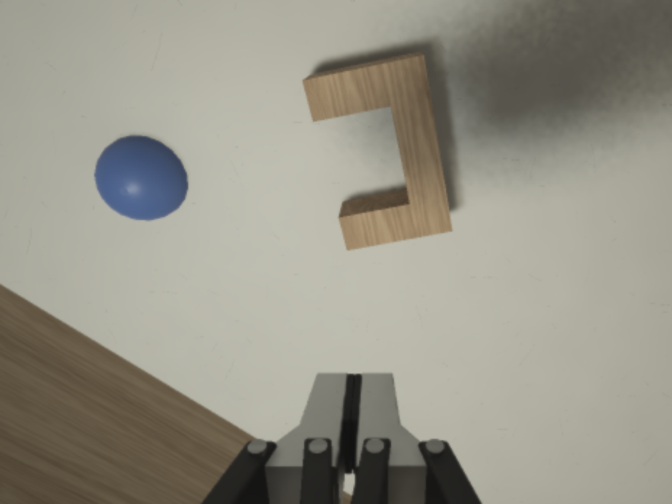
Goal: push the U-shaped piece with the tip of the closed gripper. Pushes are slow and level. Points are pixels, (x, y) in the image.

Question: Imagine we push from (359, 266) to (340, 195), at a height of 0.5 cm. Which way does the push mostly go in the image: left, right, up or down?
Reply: up

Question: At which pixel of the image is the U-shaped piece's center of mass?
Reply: (393, 152)

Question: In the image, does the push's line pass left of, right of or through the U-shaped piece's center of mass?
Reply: Left of it

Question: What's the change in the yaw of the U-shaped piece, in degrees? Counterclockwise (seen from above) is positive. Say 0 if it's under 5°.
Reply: -18
